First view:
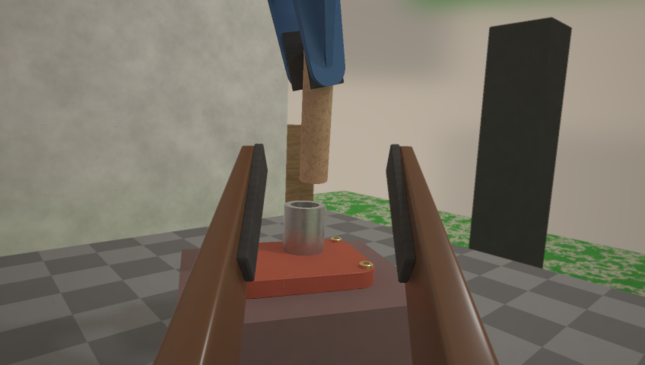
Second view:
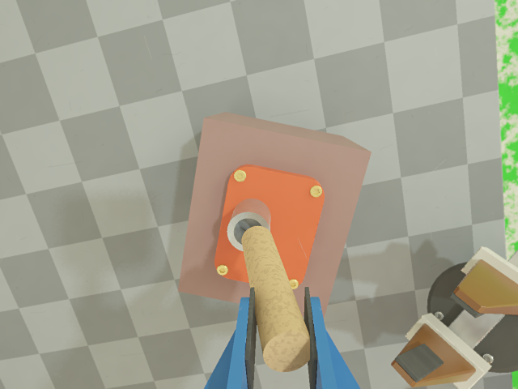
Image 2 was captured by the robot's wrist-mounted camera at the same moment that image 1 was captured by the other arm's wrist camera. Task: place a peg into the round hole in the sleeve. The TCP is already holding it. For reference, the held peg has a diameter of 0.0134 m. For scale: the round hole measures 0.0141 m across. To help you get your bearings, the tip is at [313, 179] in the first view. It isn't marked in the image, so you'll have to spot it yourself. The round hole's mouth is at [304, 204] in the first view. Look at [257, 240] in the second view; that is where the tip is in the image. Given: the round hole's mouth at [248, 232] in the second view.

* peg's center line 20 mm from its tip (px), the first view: [315, 138]
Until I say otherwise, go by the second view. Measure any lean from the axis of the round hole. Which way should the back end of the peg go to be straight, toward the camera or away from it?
Toward the camera, by 3°.
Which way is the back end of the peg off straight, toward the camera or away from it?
Away from the camera, by 3°.
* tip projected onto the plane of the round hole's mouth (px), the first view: [312, 206]
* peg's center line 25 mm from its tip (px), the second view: [265, 271]
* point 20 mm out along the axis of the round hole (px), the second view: [244, 250]
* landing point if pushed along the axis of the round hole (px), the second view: [258, 229]
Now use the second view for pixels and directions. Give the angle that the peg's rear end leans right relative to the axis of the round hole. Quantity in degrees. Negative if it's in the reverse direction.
11
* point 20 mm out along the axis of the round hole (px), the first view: [306, 163]
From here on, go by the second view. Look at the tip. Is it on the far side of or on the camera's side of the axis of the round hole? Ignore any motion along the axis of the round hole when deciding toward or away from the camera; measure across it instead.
camera's side
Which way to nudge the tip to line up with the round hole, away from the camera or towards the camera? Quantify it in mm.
2.5 mm away
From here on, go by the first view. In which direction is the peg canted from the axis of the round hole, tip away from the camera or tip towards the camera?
away
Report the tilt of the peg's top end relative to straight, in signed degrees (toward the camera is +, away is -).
+11°
